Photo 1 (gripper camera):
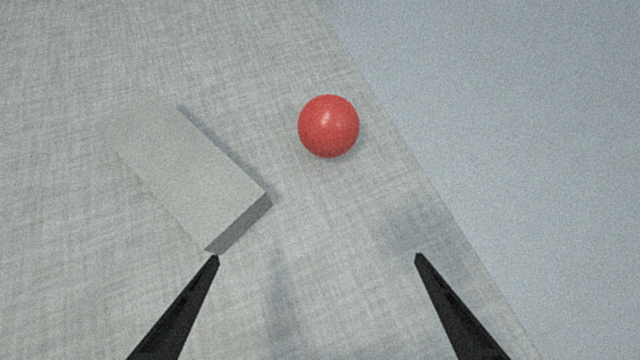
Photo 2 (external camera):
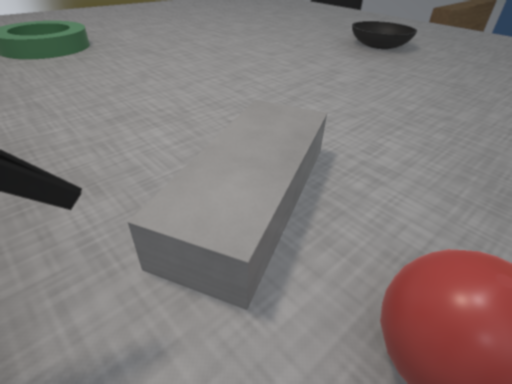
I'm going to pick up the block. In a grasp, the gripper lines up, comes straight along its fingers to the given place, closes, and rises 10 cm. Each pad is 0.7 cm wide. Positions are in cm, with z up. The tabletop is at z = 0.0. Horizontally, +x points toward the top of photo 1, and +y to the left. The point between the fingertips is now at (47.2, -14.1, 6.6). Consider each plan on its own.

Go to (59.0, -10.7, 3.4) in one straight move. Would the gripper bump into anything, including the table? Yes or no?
Yes

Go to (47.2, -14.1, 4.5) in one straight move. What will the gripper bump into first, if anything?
Nothing

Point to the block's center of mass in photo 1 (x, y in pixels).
(185, 166)

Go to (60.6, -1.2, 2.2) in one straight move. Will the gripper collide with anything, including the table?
Yes

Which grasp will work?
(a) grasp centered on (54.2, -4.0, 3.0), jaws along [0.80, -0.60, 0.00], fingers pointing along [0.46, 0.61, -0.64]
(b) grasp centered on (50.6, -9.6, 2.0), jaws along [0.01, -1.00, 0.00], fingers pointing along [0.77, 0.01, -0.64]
(a)

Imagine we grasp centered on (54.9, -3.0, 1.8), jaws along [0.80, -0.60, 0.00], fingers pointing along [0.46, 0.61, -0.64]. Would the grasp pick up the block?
Yes.

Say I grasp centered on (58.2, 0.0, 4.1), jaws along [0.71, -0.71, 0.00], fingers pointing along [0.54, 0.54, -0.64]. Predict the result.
The fingers miss it, and close on air.

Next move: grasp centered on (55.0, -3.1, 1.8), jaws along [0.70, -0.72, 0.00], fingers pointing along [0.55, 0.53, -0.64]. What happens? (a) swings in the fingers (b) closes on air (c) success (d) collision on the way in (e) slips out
c

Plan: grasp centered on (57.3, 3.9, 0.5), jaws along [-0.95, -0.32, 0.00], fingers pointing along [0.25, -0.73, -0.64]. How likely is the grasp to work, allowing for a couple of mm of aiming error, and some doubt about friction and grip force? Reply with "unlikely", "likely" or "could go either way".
unlikely

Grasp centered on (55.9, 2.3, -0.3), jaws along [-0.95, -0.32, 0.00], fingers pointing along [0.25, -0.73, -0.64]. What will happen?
A finger hits the table on the way in.

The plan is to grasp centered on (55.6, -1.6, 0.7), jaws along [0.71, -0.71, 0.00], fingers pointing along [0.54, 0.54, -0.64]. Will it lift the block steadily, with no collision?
Yes.

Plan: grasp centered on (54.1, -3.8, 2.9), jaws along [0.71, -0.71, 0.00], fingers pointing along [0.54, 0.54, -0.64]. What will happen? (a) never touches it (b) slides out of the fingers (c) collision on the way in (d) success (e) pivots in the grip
d

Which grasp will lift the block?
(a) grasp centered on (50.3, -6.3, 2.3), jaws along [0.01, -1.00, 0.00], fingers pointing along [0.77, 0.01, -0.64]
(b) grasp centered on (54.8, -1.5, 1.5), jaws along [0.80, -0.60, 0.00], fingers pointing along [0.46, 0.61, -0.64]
(b)
